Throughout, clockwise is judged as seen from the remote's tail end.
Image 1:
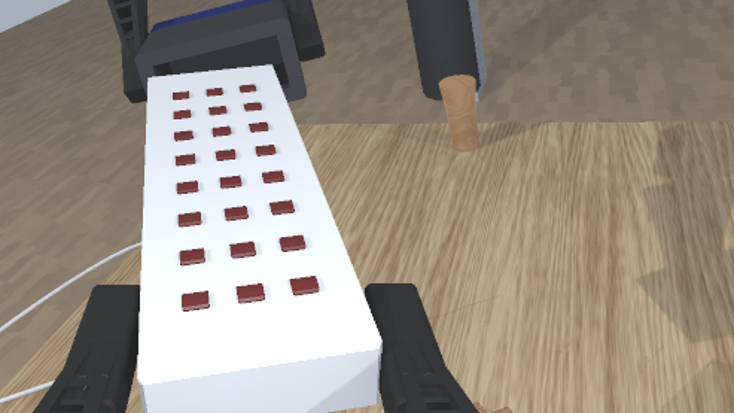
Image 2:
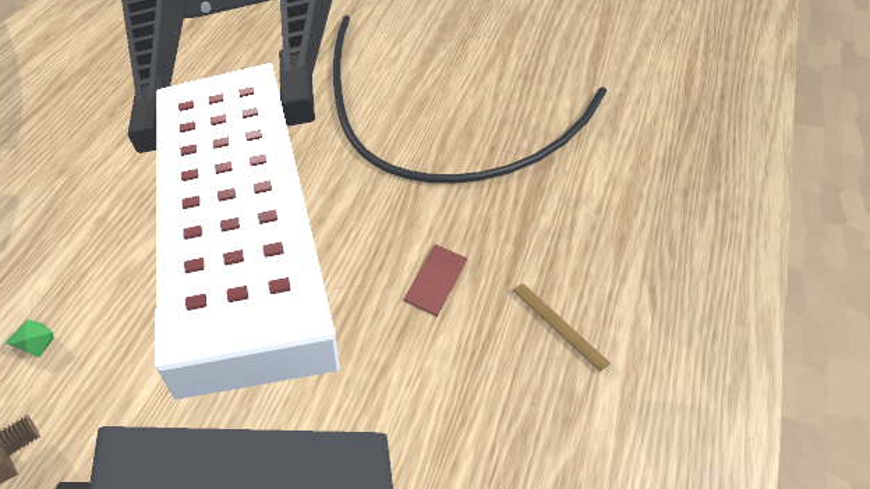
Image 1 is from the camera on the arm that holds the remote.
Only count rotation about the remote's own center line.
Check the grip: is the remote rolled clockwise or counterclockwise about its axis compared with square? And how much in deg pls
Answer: counterclockwise, 3°
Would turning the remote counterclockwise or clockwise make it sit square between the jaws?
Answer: clockwise
